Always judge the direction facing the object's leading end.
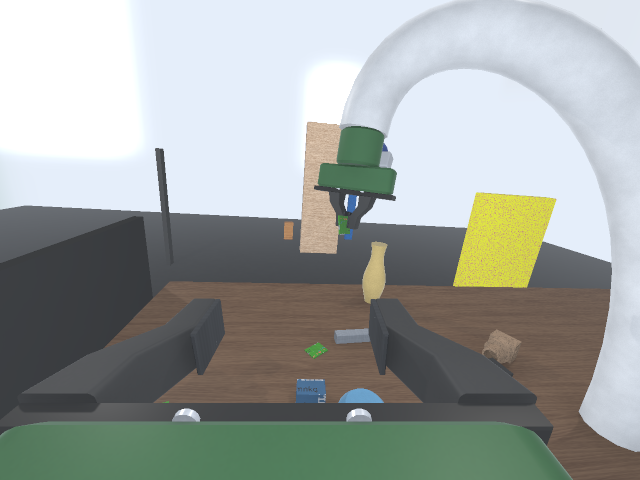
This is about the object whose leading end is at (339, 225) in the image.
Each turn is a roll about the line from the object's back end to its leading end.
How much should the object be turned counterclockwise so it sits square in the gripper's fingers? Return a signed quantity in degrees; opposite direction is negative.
-14
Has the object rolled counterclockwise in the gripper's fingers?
yes
